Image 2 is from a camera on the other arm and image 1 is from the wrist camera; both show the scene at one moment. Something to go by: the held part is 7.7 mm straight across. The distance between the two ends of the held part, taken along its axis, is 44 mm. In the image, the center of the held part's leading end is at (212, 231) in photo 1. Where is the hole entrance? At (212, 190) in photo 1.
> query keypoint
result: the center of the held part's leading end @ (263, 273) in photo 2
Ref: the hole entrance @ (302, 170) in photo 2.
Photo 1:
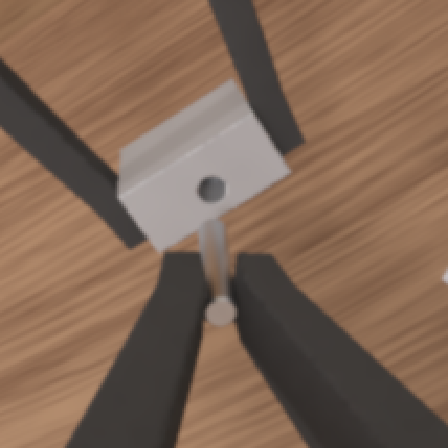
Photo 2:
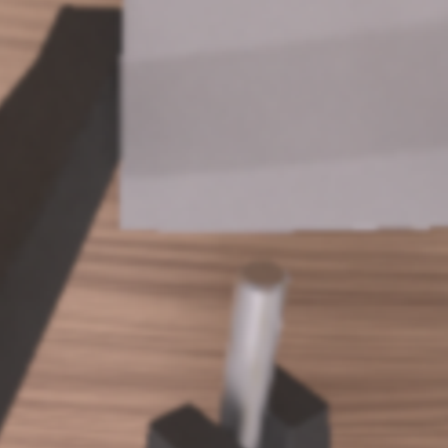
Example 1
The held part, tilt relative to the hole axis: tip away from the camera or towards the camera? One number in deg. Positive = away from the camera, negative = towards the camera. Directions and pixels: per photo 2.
2

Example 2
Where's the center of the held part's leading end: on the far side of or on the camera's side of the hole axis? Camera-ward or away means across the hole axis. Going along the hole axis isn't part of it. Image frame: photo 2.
far side

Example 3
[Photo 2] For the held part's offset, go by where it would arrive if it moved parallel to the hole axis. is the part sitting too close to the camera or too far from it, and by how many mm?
too far from the camera, 1.6 mm

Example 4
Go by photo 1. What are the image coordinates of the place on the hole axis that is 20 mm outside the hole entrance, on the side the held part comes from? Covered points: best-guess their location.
(219, 217)

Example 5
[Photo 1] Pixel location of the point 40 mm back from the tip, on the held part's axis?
(220, 304)

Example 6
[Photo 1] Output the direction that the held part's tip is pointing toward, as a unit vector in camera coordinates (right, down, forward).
[0.09, -0.21, 0.97]

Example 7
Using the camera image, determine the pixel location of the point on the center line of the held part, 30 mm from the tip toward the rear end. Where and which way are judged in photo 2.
(241, 416)

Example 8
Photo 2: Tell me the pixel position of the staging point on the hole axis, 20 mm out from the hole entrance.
(290, 281)

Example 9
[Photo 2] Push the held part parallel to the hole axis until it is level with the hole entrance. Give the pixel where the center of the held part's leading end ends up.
(273, 161)

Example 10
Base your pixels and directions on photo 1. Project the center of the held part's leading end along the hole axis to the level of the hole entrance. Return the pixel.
(205, 202)
